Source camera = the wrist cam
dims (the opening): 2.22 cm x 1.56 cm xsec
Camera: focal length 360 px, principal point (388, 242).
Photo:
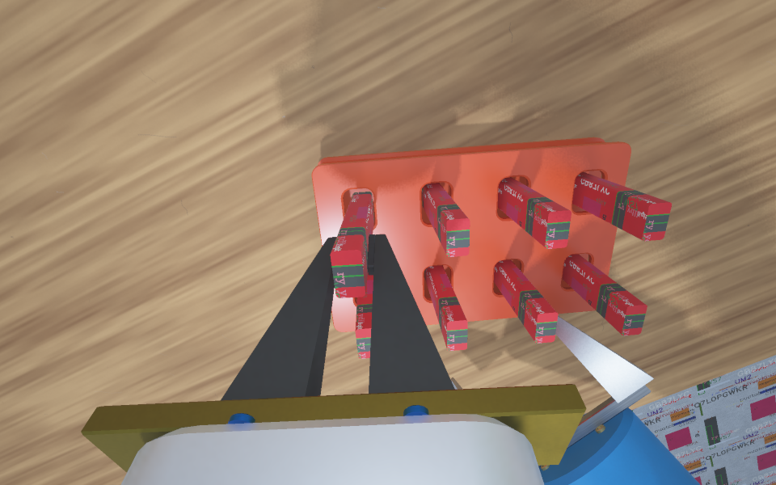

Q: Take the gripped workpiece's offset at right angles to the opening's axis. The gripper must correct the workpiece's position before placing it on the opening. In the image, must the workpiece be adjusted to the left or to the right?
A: To the left

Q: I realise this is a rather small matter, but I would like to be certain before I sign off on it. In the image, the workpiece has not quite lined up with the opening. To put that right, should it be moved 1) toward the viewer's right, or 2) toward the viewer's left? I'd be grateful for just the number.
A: 2

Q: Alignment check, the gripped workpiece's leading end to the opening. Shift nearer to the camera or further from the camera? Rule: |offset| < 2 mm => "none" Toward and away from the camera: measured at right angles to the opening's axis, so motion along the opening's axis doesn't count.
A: further

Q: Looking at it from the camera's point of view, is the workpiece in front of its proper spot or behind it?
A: front

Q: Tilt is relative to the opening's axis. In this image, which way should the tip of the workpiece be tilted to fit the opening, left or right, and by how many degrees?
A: Left, 3.2 degrees

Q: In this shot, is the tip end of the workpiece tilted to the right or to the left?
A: It's tilted to the right.

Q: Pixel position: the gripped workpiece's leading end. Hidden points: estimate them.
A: (363, 208)

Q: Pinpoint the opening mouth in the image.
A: (359, 210)

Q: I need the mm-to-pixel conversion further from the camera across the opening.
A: 1.9

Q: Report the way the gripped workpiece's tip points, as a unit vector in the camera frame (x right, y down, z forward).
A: [0.00, -0.38, 0.93]

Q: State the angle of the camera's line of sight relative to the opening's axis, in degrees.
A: 17.0

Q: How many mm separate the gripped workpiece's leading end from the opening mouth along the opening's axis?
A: 12.2 mm

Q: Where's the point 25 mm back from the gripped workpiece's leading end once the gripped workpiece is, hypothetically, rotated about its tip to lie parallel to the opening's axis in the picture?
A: (362, 225)

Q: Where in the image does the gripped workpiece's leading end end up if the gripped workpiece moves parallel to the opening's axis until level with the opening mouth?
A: (363, 201)
